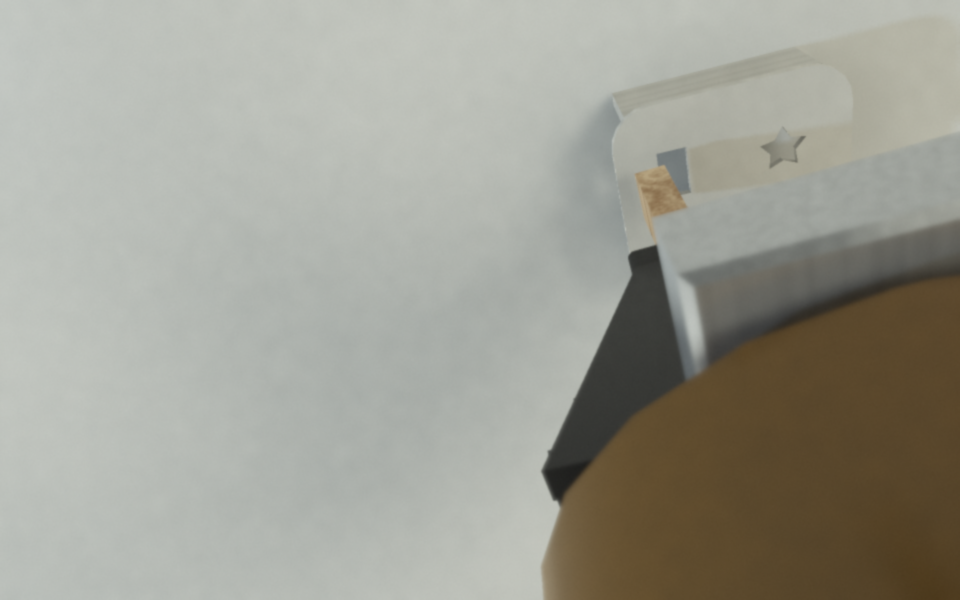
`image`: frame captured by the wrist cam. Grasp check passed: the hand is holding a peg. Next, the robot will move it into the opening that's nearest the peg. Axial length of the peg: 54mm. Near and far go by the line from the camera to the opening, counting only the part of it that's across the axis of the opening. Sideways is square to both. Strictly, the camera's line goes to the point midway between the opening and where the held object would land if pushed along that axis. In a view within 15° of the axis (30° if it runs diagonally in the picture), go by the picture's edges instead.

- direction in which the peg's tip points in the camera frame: [0.01, -0.56, 0.83]
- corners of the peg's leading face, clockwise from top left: (636, 174), (661, 166), (669, 207), (645, 214)
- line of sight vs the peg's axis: 28 degrees
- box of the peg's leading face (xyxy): [636, 166, 669, 214]
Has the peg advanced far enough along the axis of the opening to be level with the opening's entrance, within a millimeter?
no
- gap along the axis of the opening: 7.6 mm
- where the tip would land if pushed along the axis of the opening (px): (646, 176)
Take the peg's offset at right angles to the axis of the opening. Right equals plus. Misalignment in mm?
-5.0 mm
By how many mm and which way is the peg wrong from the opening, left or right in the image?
5.0 mm left
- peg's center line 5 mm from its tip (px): (658, 202)
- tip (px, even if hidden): (653, 191)
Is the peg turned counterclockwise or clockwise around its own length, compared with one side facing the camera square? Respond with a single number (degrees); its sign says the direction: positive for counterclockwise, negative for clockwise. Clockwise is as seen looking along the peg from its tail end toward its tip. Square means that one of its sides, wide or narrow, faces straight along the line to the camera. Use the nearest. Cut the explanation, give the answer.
-12
